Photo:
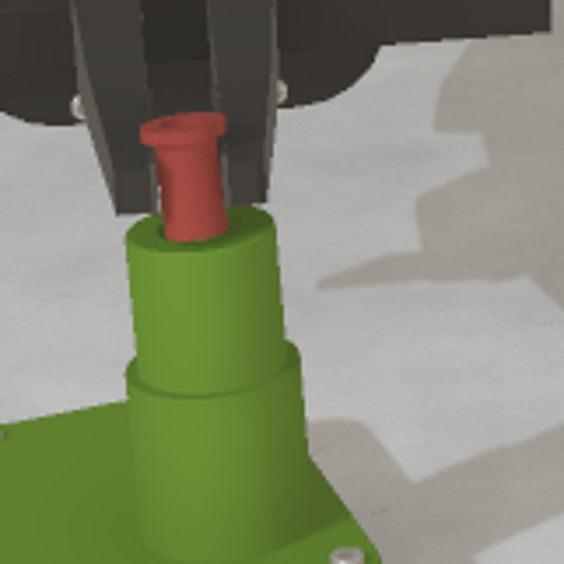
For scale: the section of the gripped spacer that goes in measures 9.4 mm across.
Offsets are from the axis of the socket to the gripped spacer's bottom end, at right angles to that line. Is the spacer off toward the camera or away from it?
toward
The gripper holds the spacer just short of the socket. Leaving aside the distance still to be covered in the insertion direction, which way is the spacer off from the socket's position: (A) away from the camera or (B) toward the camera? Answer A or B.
B
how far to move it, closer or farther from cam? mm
farther, 5.4 mm
